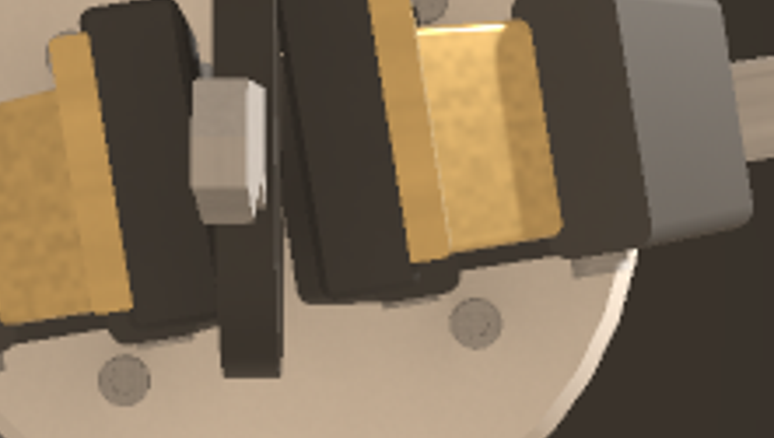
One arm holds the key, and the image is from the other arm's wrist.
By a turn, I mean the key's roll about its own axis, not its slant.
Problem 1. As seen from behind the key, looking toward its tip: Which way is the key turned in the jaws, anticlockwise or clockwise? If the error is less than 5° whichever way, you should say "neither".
anticlockwise
